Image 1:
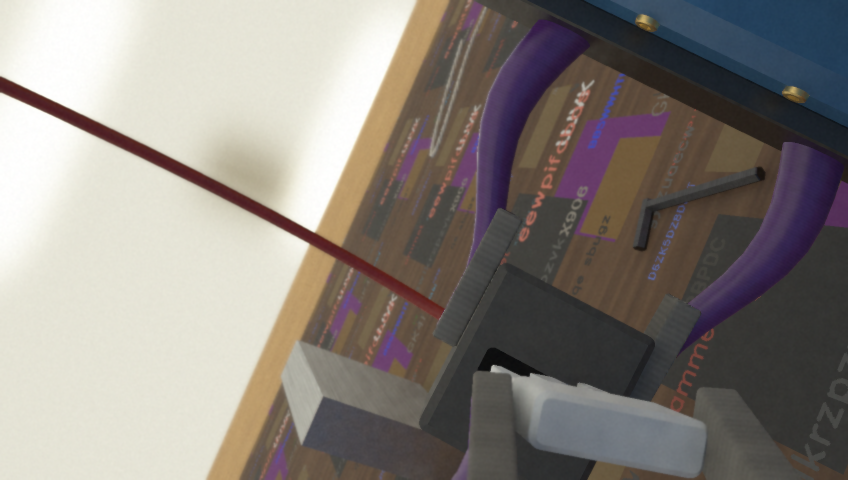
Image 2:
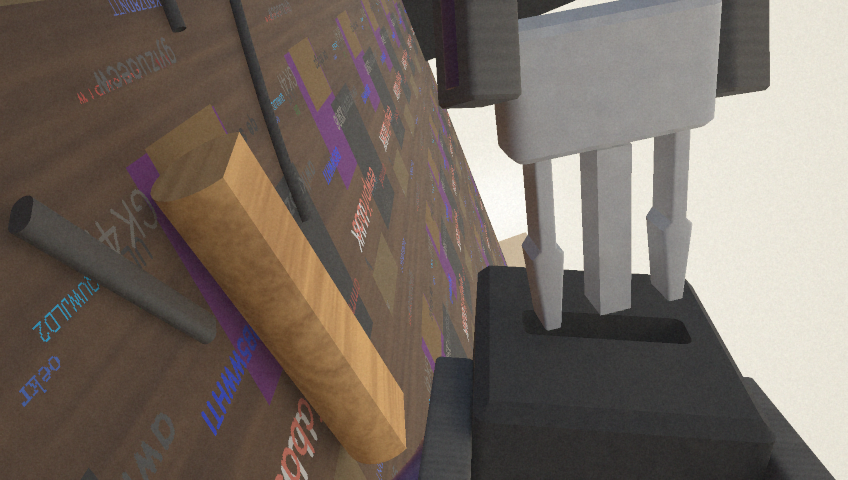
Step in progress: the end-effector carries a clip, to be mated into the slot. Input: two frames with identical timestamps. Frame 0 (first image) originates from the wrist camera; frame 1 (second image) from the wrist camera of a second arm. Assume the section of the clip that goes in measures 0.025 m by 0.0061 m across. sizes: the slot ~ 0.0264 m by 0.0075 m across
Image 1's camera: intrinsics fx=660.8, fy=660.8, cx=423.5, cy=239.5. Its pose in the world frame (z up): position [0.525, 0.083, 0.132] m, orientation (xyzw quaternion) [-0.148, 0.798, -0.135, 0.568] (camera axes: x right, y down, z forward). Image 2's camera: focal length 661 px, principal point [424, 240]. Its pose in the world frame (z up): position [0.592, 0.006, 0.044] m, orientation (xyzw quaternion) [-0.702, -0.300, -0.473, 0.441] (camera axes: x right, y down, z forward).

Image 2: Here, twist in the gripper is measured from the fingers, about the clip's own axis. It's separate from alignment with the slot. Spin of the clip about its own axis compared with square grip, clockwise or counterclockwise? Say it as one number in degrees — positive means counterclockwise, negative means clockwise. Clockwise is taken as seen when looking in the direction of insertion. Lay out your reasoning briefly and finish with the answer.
Across its tip, its midline runs from [539, 319] to [673, 287]
Square in the fingers, that would run from [544, 325] to [667, 282]
So it's rolled about 9° clockwise
Final answer: -9

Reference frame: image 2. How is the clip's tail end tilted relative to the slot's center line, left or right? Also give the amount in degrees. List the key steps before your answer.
Tip at [607, 303]
30 mm back along its center line: [604, 124]
If it were straight, that would be at [637, 118]
The difference has a component of 30.9 px left
At about 7.49 px/mm, that's 30.9 / 7.49 = 4.1 mm
Its tail end leans asin(4.1 / 30) = 8° that way, so its tip points right
Final answer: Left, 8°

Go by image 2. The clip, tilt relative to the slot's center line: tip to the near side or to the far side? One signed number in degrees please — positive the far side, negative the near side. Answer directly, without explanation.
+6

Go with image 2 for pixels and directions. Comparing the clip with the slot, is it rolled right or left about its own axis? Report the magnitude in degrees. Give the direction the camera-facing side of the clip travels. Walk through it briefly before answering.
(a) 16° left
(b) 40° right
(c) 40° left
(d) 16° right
Across its tip, its midline runs from [539, 319] to [673, 287]
Matched to the slot, that would run from [535, 308] to [681, 298]
So it's rolled about 16° right
Final answer: d
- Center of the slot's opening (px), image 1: [533, 386]
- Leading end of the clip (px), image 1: [537, 388]
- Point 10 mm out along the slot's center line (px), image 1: [539, 393]
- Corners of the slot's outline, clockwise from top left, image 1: [489, 344], [593, 399], [578, 429], [474, 373]
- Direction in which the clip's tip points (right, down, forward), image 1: [-0.12, 0.06, 0.99]
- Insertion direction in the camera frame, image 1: [0.05, 0.07, 1.00]
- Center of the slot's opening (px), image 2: [604, 326]
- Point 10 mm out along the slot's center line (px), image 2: [613, 272]
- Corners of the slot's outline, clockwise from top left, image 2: [521, 309], [681, 318], [694, 344], [523, 333]
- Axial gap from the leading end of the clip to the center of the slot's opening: 4.5 mm
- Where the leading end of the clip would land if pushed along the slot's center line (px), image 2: [603, 327]
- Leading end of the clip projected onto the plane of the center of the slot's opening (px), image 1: [535, 385]

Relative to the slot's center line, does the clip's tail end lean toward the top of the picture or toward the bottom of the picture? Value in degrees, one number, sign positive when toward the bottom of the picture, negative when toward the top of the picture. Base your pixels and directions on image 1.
+1

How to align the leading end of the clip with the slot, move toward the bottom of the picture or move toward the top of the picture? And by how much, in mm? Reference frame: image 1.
Down, 0.3 mm

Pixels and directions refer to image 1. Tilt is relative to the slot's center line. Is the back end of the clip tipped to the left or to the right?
right

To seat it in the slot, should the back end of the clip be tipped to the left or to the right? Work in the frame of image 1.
left
